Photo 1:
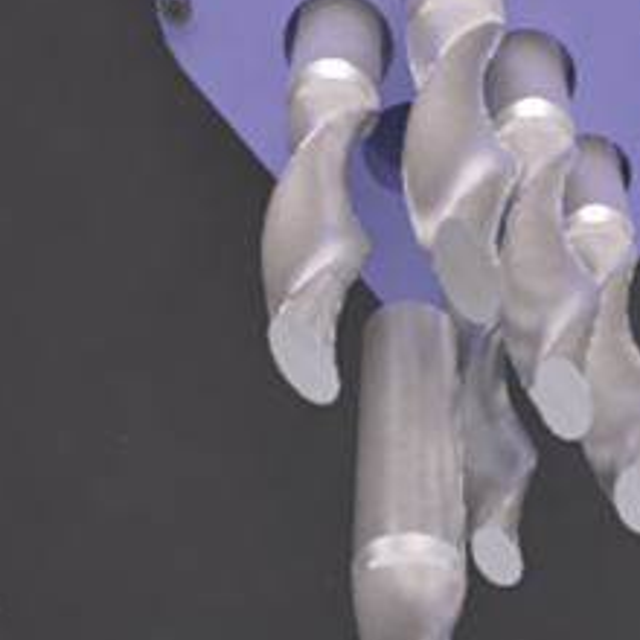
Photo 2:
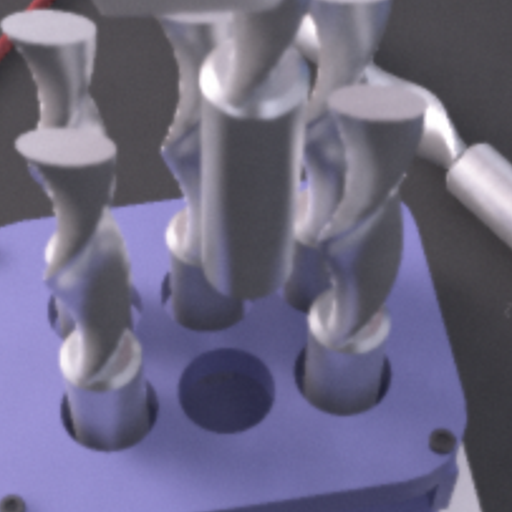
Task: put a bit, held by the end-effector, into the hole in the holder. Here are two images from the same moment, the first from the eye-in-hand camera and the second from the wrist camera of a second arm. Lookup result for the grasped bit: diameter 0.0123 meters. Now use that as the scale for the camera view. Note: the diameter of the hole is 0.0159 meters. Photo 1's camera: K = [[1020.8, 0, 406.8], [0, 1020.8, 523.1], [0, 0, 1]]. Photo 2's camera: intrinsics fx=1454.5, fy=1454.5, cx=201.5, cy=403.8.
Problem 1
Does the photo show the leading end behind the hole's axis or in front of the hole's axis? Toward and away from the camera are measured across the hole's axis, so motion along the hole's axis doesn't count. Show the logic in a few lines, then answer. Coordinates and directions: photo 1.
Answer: Photo 1: leading end at (408, 331), hole at (413, 150)
Photo 2: leading end at (247, 266), hole at (226, 390)
Let g be the gap along the axis, d the offset away from photo 1's camera, and s the offset to the right in photo 1
s ≈ -0.4 mm
In photo 1 it looks 22.6 mm out along the axis: 0.5 g + 0.87 d = 22.6
In photo 2 it looks 17.0 mm out along the axis: 0.48 g - 0.38 d + 0.79 s = 17.0
Solving: g = 38.9 mm, d = 3.6 mm
Final answer: Behind

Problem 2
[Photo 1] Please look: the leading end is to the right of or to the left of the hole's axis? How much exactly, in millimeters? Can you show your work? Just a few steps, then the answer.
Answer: Leading end at (408, 331), hole at (413, 150)
Gap along the axis ≈ 39.1 mm
Pushed straight in, it lands at (410, 171)
Its miss has a component of 2.6 px to the left
Scale that way ≈ 6.4 px/mm
Offset = 2.6 / 6.4 = 0.4 mm
Final answer: 0.4 mm left

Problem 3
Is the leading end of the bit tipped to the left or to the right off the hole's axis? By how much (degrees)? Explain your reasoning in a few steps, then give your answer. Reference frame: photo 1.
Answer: Leading end at (408, 331)
30 mm back along its center line: (409, 504)
If it were straight, that would be at (407, 501)
The difference has a component of 1.9 px to the right
At about 8.75 px/mm, that's 1.9 / 8.75 = 0.2 mm
Its back end leans asin(0.2 / 30) = 0° that way
Final answer: 0°
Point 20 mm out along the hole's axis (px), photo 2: (225, 326)
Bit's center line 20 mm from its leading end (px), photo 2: (250, 178)
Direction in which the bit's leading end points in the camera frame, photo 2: [0.00, 0.47, 0.88]
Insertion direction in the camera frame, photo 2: [0.02, 0.47, 0.88]
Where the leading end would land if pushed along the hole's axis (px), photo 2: (245, 400)

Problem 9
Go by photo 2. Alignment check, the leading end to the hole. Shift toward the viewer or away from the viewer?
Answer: Away

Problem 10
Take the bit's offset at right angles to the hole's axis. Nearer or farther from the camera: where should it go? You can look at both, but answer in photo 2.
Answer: farther
